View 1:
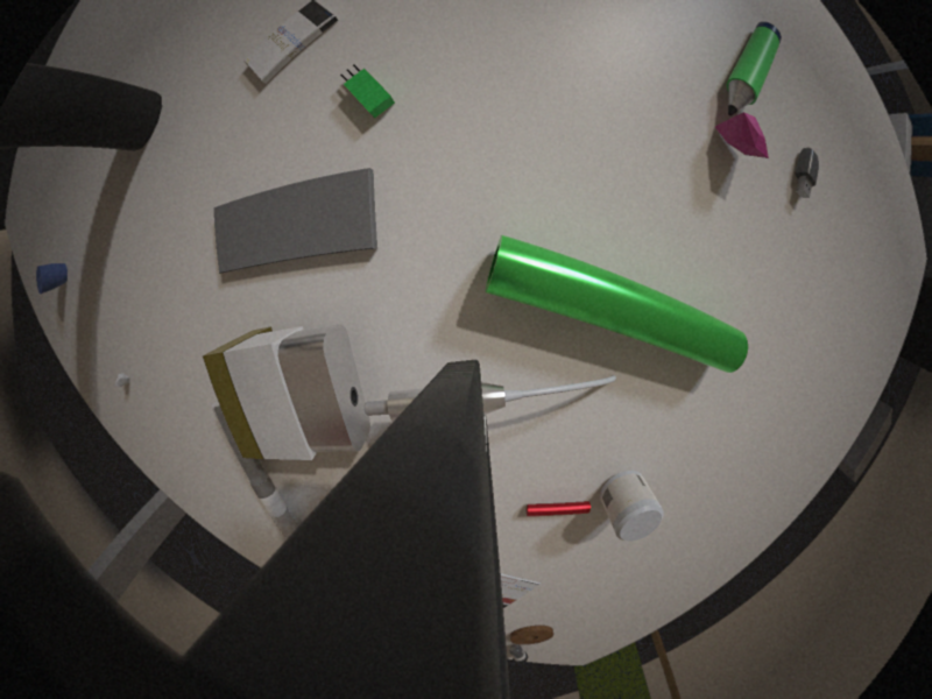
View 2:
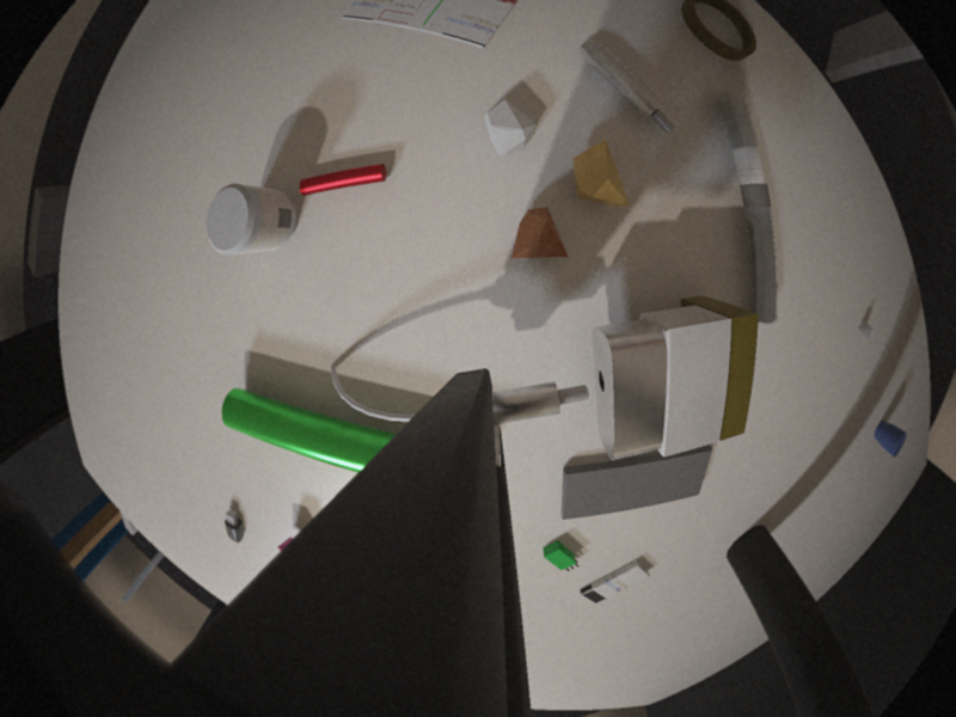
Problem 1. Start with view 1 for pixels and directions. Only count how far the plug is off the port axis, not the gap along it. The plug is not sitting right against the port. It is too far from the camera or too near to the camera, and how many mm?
Too near to the camera, by 8 mm.
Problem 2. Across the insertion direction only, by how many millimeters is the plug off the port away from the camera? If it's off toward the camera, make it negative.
-8 mm
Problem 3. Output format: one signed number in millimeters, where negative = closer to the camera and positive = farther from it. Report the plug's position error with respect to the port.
-8
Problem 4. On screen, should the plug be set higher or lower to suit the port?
higher
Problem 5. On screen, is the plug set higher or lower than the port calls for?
lower
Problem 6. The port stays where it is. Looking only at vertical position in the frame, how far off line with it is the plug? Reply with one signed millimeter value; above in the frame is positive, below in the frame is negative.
-5 mm
